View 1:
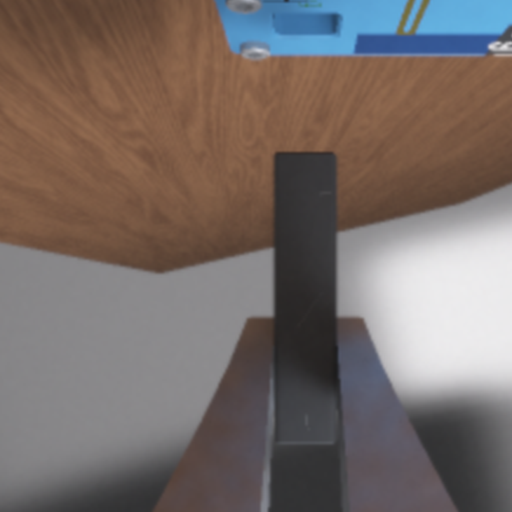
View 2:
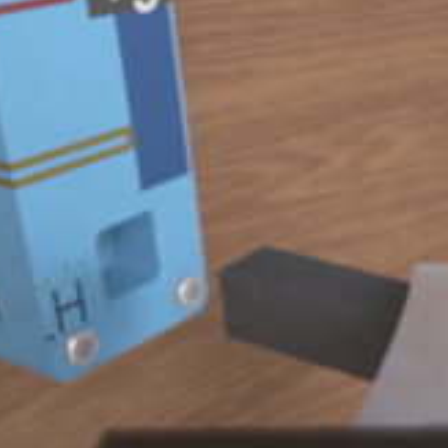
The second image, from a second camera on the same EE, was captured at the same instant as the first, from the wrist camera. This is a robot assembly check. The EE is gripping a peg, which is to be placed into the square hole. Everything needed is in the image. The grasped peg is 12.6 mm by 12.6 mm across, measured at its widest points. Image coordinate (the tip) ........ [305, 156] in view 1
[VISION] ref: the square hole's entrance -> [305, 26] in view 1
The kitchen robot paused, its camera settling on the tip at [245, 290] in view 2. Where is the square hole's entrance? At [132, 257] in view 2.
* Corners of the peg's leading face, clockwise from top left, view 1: [276, 151], [333, 151], [331, 161], [278, 161]
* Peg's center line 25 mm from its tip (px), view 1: [305, 279]
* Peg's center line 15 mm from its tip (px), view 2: [318, 311]
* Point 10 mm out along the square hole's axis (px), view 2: [174, 268]
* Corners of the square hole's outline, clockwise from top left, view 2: [97, 234], [154, 211], [164, 277], [109, 303]
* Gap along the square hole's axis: 26 mm
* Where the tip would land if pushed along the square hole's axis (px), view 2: [132, 257]
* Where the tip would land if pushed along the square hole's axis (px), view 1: [305, 26]
